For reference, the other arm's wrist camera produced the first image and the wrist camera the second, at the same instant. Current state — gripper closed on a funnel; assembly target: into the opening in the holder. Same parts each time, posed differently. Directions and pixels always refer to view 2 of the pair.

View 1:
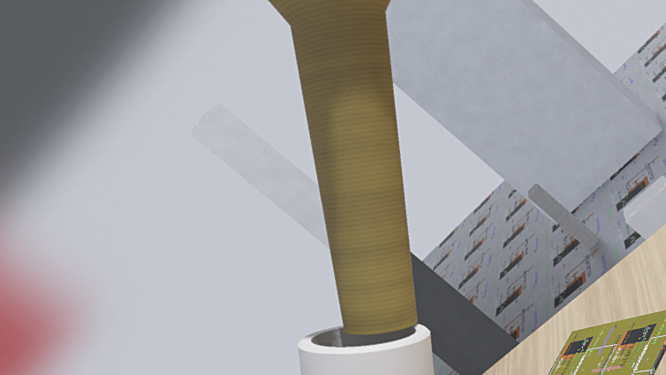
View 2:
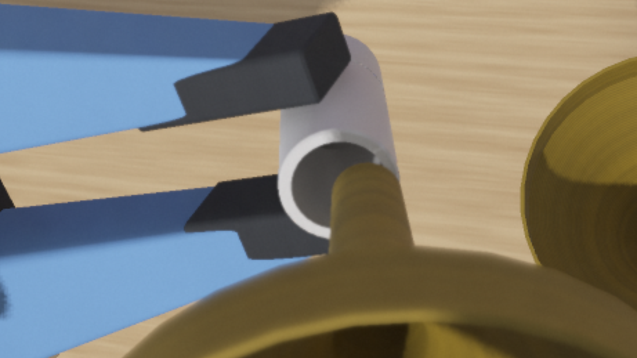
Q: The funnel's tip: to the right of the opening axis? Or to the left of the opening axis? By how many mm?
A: right, 4.0 mm
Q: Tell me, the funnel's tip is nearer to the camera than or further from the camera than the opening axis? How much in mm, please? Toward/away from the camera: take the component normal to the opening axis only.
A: further, 1.7 mm
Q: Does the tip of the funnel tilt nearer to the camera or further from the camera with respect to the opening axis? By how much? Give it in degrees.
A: further, 2 degrees
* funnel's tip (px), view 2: (367, 195)

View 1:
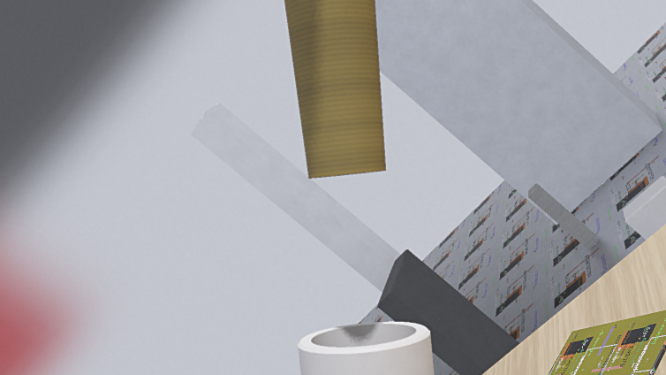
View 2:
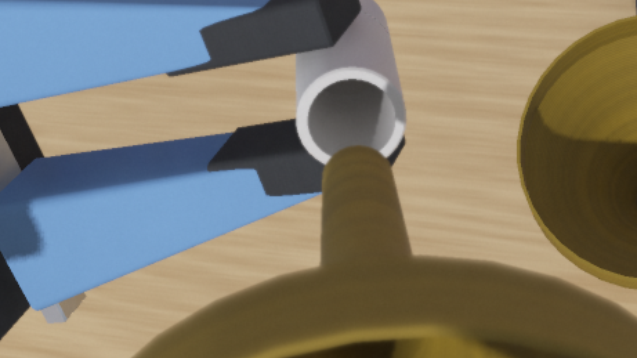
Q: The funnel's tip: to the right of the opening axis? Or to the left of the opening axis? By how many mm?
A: 0.0 mm
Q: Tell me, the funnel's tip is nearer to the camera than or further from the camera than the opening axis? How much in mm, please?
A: 0.0 mm
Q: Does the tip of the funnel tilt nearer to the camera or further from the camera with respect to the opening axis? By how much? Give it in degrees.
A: 0 degrees
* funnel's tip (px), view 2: (357, 177)
